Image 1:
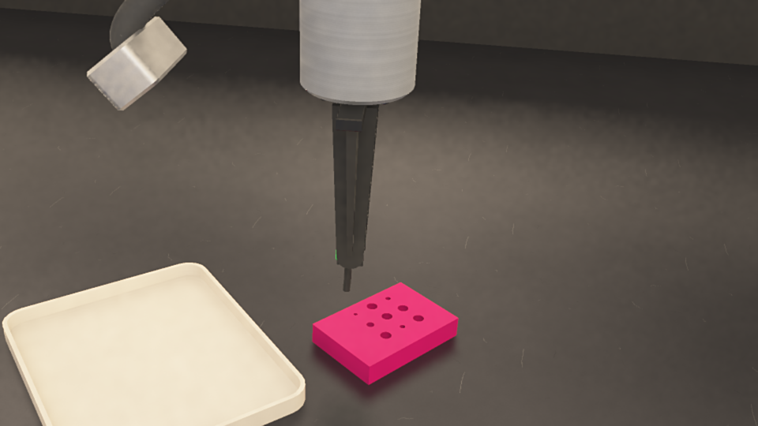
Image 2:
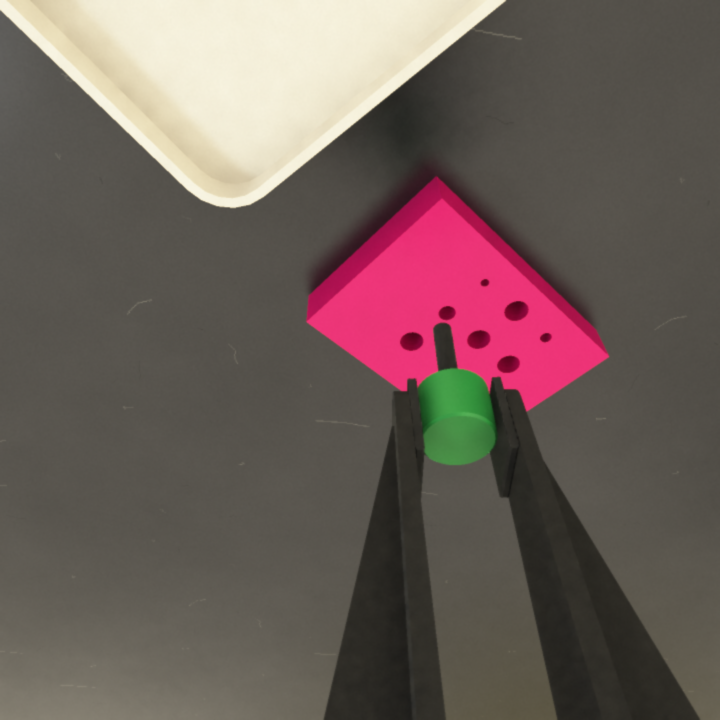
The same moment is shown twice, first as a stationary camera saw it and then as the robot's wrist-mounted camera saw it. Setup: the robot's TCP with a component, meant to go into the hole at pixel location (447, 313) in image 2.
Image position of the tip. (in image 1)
(346, 289)
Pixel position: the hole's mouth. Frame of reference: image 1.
(370, 324)
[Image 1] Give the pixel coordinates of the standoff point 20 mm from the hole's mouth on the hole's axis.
(371, 297)
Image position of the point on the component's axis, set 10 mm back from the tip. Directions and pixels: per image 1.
(347, 275)
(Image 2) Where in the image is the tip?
(442, 329)
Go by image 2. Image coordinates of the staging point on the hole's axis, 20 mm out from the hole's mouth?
(456, 358)
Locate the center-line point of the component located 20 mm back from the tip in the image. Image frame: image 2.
(450, 389)
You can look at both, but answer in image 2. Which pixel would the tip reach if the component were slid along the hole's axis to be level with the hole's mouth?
(430, 268)
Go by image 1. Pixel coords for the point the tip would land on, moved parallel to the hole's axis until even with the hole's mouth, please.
(345, 328)
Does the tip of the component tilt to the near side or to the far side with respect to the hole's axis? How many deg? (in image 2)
Near side, 2°
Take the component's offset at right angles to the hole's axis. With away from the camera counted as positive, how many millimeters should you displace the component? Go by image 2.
15.6 mm
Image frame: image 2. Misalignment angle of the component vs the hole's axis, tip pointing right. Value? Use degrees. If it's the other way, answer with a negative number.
1
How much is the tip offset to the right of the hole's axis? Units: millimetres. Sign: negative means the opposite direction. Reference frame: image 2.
-2.0
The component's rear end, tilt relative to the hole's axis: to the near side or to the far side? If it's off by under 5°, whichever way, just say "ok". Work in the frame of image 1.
ok
